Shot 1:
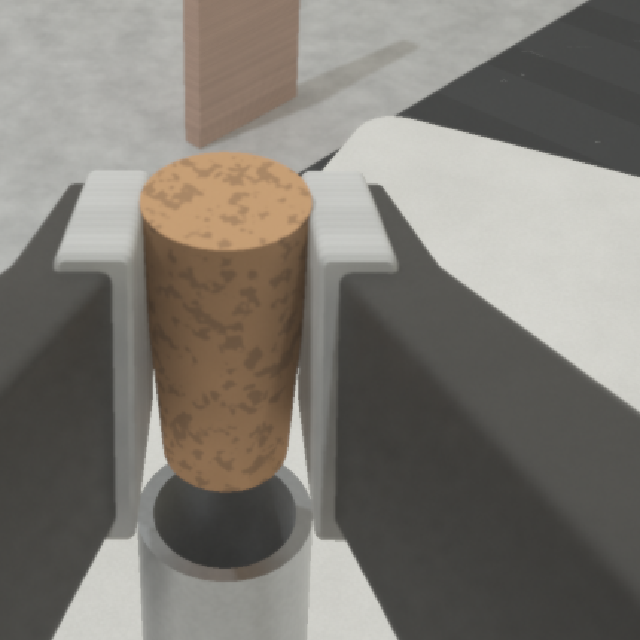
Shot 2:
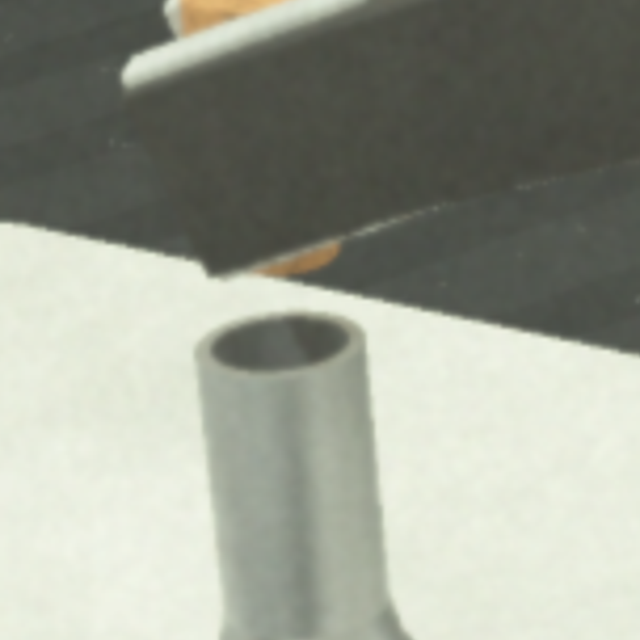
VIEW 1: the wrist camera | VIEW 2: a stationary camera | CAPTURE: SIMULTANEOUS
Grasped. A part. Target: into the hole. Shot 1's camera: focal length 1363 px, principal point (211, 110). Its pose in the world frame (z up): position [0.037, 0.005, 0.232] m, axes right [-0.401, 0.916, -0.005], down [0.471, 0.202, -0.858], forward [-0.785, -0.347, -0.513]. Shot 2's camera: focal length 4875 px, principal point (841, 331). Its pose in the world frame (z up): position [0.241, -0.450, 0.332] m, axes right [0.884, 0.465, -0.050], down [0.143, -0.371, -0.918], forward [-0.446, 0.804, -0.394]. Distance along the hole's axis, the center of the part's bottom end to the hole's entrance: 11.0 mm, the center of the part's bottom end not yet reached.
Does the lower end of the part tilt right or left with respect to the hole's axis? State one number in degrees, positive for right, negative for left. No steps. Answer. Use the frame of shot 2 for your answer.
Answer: 0

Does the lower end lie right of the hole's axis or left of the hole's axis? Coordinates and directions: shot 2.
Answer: Right

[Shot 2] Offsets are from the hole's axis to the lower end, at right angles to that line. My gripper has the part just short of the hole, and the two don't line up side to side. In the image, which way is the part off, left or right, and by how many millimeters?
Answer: Right, 1.0 mm
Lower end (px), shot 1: (225, 444)
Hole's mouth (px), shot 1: (224, 511)
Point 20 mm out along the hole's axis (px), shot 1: (224, 373)
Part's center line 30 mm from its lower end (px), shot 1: (225, 212)
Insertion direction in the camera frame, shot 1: [0.00, 0.86, 0.51]
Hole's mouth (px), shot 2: (280, 343)
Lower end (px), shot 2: (279, 253)
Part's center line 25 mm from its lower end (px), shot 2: (258, 43)
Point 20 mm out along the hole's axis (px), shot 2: (262, 179)
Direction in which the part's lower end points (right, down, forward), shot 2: [0.05, 0.92, 0.39]
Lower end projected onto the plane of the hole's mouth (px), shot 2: (289, 343)
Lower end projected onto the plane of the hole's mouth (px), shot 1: (225, 518)
